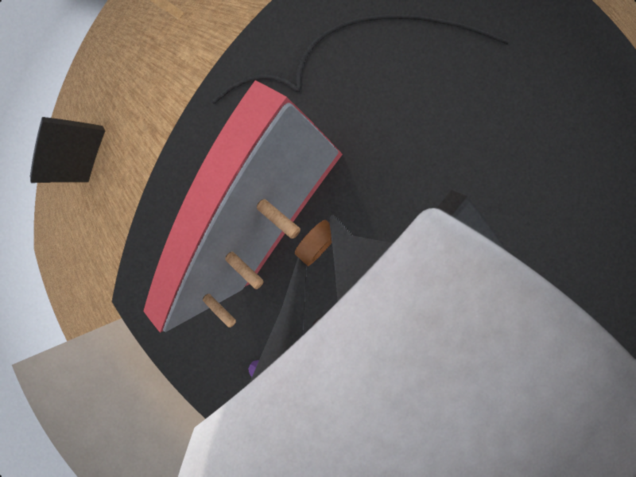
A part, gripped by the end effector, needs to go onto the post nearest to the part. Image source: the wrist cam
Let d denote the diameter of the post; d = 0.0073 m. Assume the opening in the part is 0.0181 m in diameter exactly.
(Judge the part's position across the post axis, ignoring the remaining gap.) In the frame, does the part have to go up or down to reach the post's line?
It has to go down in the frame.

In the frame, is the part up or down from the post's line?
It's up from the line in the frame.

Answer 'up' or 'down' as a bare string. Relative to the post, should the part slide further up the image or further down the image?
down

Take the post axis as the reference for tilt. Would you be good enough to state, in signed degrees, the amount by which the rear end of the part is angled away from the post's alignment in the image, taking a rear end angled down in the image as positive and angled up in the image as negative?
+3°

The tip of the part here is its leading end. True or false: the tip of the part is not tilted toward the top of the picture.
False

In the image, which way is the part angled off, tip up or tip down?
Tip up
